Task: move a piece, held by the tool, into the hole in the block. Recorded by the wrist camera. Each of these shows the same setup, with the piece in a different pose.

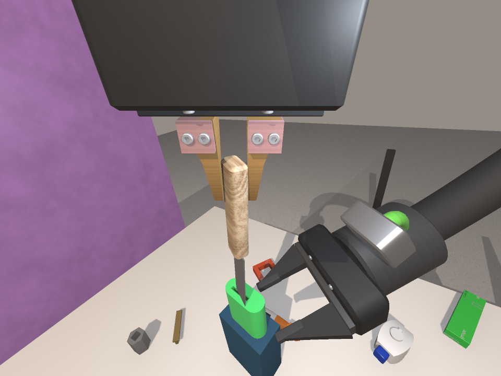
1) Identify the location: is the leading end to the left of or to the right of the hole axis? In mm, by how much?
right, 1 mm
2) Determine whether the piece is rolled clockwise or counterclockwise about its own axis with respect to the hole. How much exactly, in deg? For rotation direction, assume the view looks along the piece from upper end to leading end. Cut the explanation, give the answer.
clockwise, 21°
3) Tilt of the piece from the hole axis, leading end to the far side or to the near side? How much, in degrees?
far side, 6°
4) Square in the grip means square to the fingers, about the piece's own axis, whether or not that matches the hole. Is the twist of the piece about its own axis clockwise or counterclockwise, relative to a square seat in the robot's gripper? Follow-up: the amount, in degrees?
counterclockwise, 27°
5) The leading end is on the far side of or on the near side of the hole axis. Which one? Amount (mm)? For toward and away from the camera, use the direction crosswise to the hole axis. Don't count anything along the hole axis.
near side, 6 mm
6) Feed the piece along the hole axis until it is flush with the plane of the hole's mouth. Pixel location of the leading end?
(240, 297)
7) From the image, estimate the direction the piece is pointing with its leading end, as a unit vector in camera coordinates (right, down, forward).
[0.00, 0.83, 0.56]

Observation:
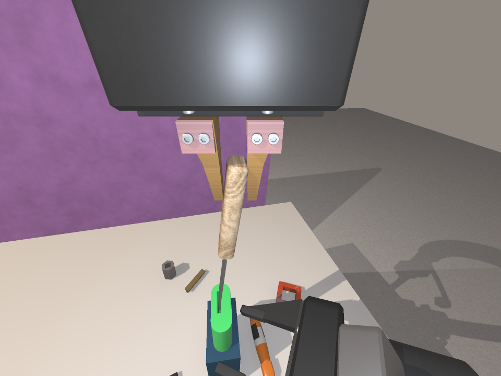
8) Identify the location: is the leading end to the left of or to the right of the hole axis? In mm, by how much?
right, 1 mm
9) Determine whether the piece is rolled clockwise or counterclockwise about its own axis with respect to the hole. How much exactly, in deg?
clockwise, 1°
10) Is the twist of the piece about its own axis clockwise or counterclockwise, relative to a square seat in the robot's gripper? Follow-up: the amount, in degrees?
counterclockwise, 7°
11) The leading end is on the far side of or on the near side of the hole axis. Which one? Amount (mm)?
near side, 3 mm
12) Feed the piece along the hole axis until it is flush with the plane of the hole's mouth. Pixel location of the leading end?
(219, 304)
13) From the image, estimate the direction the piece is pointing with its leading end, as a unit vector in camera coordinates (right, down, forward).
[-0.16, 0.83, 0.54]

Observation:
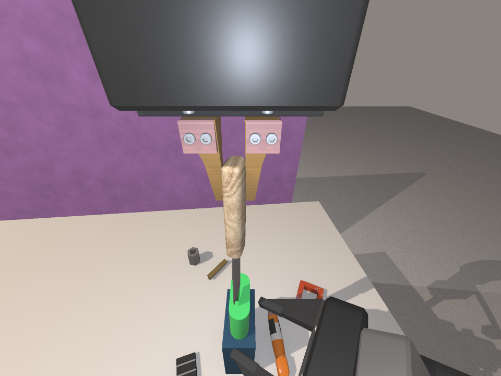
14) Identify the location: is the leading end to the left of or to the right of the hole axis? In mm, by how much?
left, 1 mm
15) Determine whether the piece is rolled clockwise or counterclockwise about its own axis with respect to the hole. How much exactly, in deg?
clockwise, 14°
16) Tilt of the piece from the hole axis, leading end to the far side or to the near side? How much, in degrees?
0°
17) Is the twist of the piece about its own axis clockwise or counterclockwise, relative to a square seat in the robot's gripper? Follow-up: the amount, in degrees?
clockwise, 14°
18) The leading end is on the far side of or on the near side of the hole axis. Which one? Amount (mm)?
near side, 8 mm
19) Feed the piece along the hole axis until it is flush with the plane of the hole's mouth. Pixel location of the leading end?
(237, 297)
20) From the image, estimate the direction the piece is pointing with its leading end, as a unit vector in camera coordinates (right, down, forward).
[-0.03, 0.82, 0.57]

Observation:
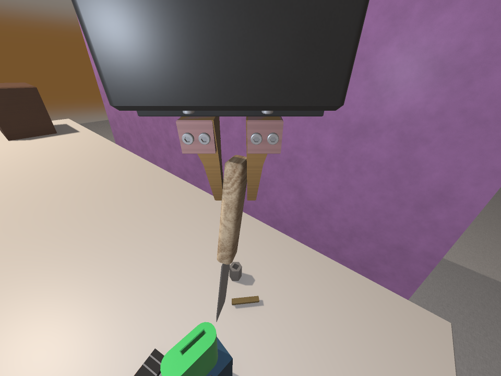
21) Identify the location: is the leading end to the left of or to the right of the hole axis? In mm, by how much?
right, 25 mm
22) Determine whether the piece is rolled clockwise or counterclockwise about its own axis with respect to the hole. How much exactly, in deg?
counterclockwise, 30°
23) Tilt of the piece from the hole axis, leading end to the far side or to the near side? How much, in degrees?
near side, 3°
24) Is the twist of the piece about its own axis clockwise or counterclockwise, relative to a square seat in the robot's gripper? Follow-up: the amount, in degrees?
clockwise, 15°
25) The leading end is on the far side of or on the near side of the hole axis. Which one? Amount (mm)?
far side, 17 mm
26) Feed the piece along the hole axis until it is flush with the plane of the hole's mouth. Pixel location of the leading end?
(220, 312)
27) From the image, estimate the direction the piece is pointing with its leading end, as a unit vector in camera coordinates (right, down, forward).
[-0.14, 0.88, 0.45]

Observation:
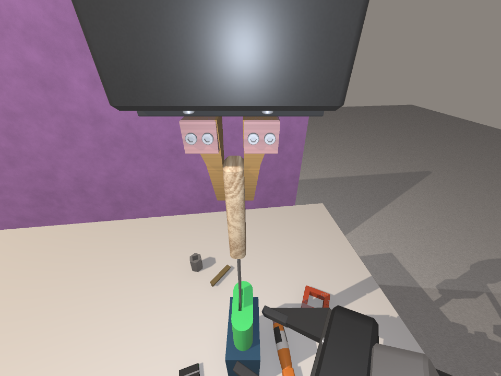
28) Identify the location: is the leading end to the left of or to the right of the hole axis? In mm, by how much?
0 mm
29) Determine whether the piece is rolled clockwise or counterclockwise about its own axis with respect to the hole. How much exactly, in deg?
0°
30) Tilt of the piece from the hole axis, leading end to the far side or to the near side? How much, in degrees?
0°
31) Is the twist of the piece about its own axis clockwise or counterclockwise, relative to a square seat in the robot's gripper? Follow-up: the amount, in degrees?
0°
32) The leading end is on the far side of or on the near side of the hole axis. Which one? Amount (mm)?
0 mm
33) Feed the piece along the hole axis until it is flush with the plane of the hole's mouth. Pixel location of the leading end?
(240, 298)
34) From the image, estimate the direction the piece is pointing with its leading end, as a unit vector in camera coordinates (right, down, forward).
[0.00, 0.83, 0.56]

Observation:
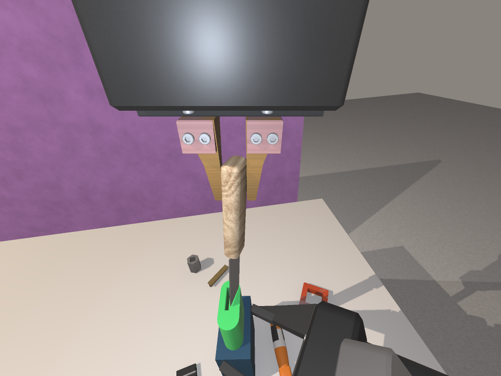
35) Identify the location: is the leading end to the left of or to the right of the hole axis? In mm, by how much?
right, 7 mm
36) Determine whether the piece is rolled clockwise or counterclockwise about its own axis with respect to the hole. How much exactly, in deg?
clockwise, 20°
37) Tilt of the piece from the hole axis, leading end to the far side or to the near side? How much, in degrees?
far side, 2°
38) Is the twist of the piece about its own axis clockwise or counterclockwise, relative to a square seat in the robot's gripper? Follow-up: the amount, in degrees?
clockwise, 20°
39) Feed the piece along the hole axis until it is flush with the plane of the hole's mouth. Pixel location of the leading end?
(234, 297)
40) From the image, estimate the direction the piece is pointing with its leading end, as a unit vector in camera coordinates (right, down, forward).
[-0.04, 0.82, 0.56]
